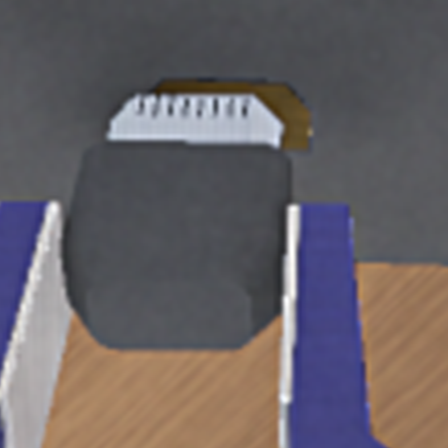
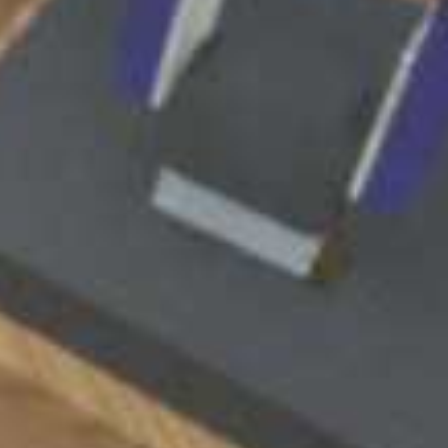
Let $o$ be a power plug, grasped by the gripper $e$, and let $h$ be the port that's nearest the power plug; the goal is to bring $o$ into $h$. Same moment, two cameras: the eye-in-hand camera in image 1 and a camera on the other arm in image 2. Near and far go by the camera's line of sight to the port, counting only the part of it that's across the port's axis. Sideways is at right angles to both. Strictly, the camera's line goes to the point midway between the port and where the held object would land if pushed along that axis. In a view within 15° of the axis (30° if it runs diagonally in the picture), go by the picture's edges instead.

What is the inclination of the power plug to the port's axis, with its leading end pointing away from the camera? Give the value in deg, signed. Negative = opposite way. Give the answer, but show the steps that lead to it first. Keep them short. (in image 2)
If it were straight, the power plug would be seen about 41° from end-on
It's seen about 40° from end-on
Its rear end leans 41 - 40 = 1° towards the camera, so its leading end points away from the camera
=> 1
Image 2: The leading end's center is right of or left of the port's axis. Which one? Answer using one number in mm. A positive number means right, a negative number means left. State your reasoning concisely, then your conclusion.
Leading end at [242, 214], port at [267, 226]
Gap along the axis ≈ 1.2 mm
Pushed straight in, it lands at [240, 219]
Its miss has a component of 28.0 px left
Scale that way ≈ 7.34 px/mm
Offset = 28.0 / 7.34 = 3.8 mm
=> -3.8
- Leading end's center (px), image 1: [197, 127]
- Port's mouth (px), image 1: [225, 115]
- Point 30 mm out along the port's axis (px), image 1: [203, 294]
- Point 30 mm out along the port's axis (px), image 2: [319, 83]
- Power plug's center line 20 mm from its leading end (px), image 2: [273, 122]
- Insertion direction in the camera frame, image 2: [-0.06, 0.69, 0.72]
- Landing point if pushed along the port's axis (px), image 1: [198, 121]
